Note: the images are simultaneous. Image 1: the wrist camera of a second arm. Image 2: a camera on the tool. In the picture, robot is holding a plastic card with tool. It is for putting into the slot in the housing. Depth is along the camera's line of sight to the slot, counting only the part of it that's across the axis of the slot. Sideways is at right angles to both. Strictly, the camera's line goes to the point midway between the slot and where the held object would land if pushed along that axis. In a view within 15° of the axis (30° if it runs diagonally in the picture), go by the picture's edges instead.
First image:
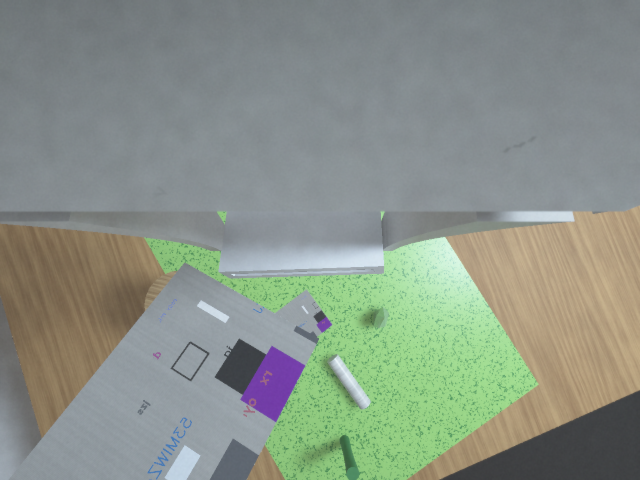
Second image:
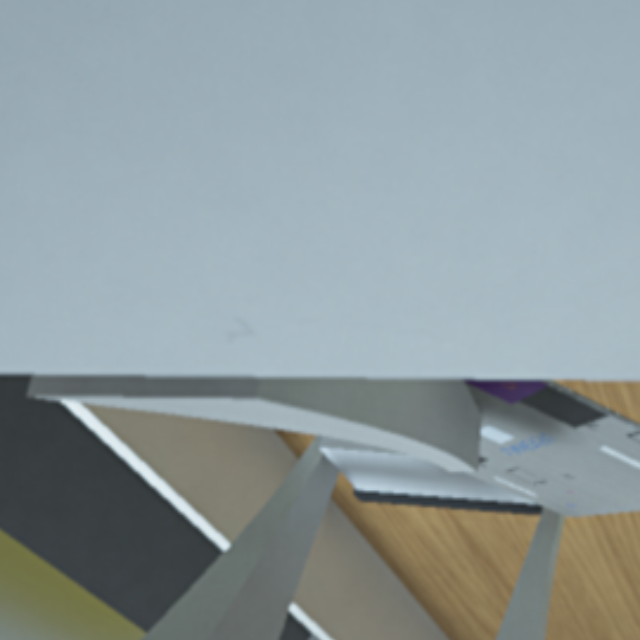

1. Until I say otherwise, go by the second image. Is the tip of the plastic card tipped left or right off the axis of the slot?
Left

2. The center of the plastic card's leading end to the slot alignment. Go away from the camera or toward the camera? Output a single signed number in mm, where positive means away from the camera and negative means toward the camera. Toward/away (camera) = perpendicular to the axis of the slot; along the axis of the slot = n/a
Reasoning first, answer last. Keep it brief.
The second image: tip at [476, 475], slot at [439, 439]
The first image: tip at [249, 299], slot at [300, 272]
Let g be the gap along the axis, d the offset away from the second image's camera, and s the offset to the right in the second image
s ≈ 4.6 mm
In the second image it looks -12.1 mm out along the axis: 0.43 g + 0.9 d - 0.02 s = -12.1
In the first image it looks 9.5 mm out along the axis: 0.96 g + 0.18 d + 0.19 s = 9.5
Solving: g = 12.6 mm, d = -19.4 mm
=> 19.4

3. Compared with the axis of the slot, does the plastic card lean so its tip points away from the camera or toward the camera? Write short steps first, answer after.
Tip at [476, 475]
50 mm back along its center line: [548, 453]
If it were straight, that would be at [437, 386]
The difference has a component of 93.2 px toward the camera
At about 4.83 px/mm, that's 93.2 / 4.83 = 19.3 mm
Its back end leans asin(19.3 / 50) = 23° that way, so its tip points away from the camera
=> Away

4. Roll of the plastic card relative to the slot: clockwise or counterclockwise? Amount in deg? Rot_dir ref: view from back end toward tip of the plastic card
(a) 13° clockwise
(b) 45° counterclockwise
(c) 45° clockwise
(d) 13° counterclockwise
a

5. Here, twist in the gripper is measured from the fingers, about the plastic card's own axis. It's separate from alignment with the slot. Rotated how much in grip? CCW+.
-20°

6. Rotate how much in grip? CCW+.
+20°

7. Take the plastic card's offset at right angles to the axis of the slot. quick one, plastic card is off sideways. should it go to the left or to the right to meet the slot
to the left

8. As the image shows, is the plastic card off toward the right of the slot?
Yes
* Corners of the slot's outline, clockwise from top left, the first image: [233, 274], [371, 269], [371, 271], [236, 275]
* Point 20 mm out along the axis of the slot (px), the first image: [298, 325]
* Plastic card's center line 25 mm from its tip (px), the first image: [203, 368]
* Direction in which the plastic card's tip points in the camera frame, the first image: [0.47, -0.78, 0.42]
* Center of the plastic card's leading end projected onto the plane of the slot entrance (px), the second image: [483, 491]
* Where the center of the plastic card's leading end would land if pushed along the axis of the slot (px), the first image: [253, 263]
